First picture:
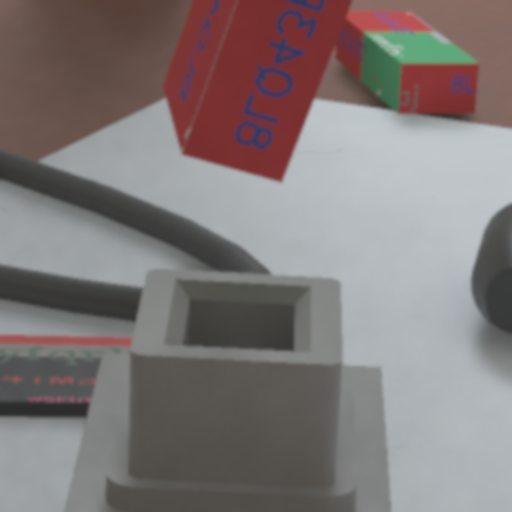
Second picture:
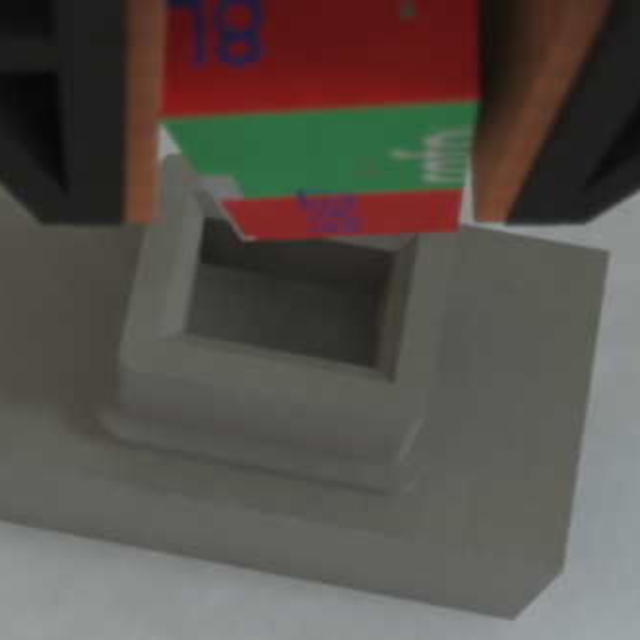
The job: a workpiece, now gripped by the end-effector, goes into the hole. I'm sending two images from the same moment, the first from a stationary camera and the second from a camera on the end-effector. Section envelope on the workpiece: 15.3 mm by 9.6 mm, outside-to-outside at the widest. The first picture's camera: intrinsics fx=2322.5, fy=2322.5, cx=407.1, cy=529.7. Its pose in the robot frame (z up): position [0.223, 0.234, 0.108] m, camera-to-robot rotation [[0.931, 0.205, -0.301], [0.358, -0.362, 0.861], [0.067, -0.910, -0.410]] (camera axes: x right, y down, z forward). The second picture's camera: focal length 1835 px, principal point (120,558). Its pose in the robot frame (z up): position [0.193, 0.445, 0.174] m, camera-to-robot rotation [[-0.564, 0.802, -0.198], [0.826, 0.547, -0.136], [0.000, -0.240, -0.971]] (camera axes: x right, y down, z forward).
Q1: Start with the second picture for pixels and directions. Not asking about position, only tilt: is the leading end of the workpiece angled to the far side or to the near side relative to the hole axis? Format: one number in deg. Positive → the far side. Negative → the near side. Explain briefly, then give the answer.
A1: If it were straight, the workpiece would be seen about 27° from end-on
It's seen about 10° from end-on
Its tail end leans 27 - 10 = 17° to the near side, so its leading end points to the far side
=> 17
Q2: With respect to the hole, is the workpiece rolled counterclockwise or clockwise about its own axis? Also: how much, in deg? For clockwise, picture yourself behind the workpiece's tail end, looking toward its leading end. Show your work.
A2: Across its leading end, its midline runs from (241,174) to (456,163)
Matched to the hole, that would run from (243,153) to (454,185)
So it's rolled about 11° counterclockwise
=> counterclockwise, 11°
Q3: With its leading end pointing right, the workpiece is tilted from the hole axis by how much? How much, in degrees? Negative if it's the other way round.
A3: 5
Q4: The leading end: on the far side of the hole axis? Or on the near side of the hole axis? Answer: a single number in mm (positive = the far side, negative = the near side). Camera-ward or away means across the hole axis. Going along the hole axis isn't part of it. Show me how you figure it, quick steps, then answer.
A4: The second picture: leading end at (348,169), hole at (290,284)
The first picture: leading end at (220,133), hole at (240,314)
Let g be the gap along the axis, d the offset away from the second picture's camera, and s the offset to the right in the second picture
s ≈ 2.1 mm
In the second picture it looks 8.9 mm out along the axis: 0.39 g + 0.92 d - 0.02 s = 8.9
In the first picture it looks 16.5 mm out along the axis: 0.94 g + 0.02 d + 0.33 s = 16.5
Solving: g = 16.8 mm, d = 2.6 mm
=> 2.6
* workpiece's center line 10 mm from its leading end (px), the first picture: (257,35)
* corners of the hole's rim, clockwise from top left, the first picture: (190,284), (296,290), (294,346), (181,340)
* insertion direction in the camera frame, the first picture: [-0.07, 0.91, 0.41]
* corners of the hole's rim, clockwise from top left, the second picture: (204,208), (399,244), (378,362), (181,325)
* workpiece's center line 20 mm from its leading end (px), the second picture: (336,112)
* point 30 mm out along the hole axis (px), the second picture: (332,106)
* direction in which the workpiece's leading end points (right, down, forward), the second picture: [0.16, -0.04, 0.99]
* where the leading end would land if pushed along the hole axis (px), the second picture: (323,261)
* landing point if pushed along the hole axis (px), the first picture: (214,305)
